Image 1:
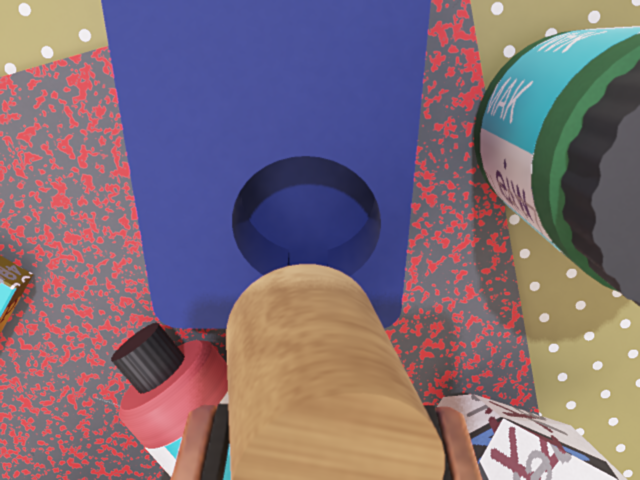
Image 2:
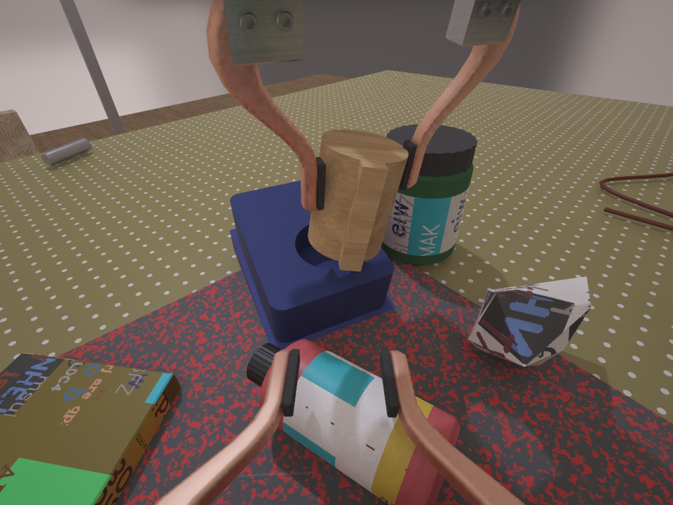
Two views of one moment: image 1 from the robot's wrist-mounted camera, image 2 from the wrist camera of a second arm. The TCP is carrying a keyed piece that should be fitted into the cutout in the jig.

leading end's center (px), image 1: (301, 332)
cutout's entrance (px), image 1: (306, 226)
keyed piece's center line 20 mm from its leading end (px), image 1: (317, 391)
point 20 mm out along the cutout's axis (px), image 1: (303, 274)
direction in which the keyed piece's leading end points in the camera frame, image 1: [-0.17, -0.38, 0.91]
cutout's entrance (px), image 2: (328, 243)
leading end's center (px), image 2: (344, 239)
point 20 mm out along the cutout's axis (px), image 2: (330, 211)
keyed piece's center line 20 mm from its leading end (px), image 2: (353, 197)
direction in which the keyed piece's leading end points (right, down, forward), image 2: [-0.17, 0.79, 0.59]
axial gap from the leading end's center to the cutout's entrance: 1.75 cm
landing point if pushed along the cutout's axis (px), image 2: (341, 266)
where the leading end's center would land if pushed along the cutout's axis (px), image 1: (304, 285)
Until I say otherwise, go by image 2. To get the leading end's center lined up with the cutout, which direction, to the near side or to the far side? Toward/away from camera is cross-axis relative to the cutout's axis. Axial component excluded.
far side
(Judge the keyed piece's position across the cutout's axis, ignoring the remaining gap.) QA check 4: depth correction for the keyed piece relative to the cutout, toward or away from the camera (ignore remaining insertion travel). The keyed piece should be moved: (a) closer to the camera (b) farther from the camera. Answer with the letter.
b
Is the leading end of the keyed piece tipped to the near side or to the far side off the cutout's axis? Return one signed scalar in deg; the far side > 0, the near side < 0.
-11
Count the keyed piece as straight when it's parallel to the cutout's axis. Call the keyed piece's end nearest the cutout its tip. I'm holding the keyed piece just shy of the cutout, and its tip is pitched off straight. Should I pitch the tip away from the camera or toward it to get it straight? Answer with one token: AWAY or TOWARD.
AWAY
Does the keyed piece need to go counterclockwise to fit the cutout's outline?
Yes
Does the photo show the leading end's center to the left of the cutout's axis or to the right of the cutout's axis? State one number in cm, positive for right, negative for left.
0.70
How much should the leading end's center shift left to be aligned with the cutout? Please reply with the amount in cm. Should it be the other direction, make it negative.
0.70
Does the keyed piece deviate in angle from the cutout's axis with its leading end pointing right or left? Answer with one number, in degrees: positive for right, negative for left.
-5
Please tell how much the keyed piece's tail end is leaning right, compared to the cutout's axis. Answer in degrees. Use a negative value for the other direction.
5
